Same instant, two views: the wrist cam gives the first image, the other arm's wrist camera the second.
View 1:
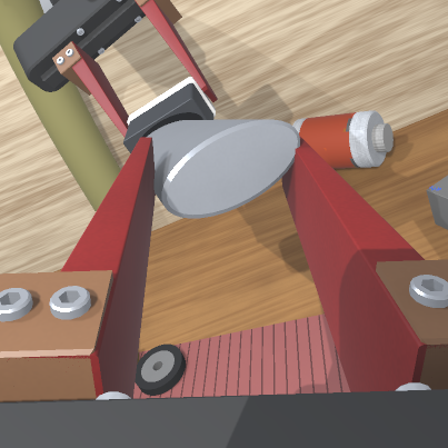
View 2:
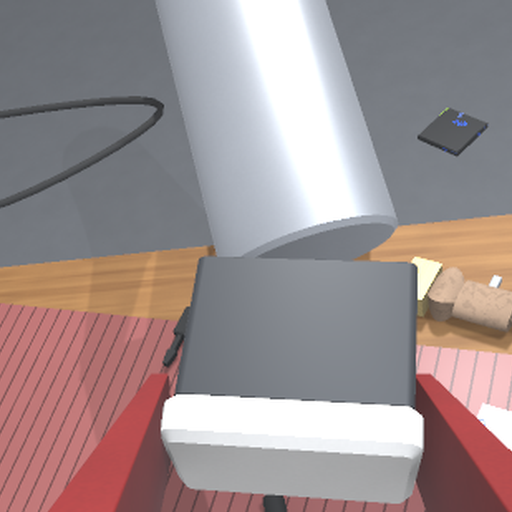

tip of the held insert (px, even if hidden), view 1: (169, 145)
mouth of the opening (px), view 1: (169, 138)
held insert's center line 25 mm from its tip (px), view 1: (176, 147)
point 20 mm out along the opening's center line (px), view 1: (168, 153)
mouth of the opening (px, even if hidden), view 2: (307, 293)
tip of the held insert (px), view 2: (310, 256)
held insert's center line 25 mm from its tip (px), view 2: (283, 162)
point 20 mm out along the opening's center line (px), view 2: (315, 220)
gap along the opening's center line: 10.0 mm
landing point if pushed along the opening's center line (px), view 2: (306, 293)
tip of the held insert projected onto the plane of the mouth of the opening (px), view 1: (169, 138)
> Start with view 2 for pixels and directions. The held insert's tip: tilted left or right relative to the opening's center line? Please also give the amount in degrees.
19 degrees right
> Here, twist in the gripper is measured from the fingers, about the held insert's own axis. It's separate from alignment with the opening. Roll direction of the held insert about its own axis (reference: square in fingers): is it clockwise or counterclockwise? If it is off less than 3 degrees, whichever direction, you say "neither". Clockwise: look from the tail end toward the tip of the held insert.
counterclockwise
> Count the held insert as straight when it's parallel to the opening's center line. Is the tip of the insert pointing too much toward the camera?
No
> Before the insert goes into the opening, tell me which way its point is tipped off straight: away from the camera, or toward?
Away
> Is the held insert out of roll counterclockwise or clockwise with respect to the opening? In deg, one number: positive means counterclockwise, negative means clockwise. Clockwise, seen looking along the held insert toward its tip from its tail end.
-8
